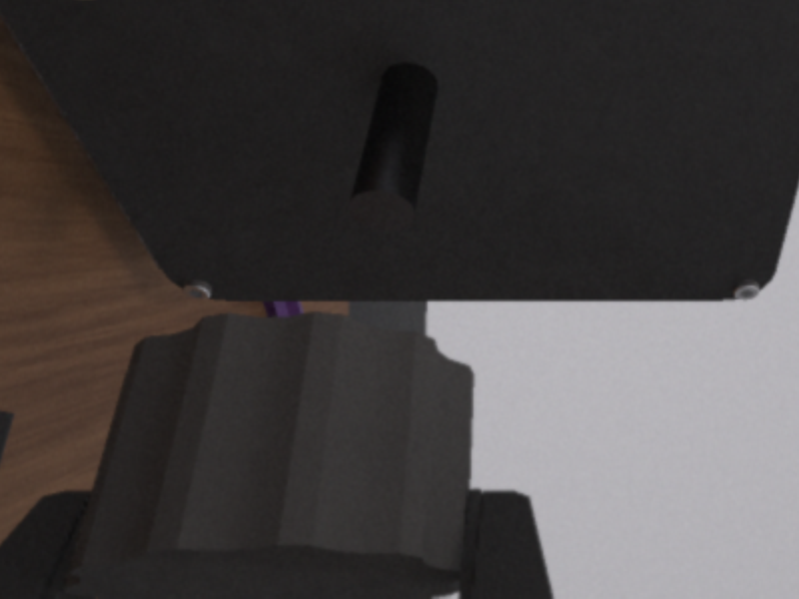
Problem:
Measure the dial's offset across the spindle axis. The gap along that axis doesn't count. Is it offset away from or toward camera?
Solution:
Toward
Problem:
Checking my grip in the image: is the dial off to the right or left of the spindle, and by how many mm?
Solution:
Left, 3.6 mm
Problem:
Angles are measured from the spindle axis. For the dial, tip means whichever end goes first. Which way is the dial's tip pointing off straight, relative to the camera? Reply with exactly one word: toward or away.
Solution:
toward
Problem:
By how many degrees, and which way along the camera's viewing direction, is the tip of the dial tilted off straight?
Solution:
5.6° toward the camera
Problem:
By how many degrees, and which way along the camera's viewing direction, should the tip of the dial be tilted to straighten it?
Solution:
5.6° away from the camera
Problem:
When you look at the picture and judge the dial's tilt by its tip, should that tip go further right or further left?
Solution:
The tip should go further right.
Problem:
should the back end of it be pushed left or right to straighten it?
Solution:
left
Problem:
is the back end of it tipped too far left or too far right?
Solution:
right
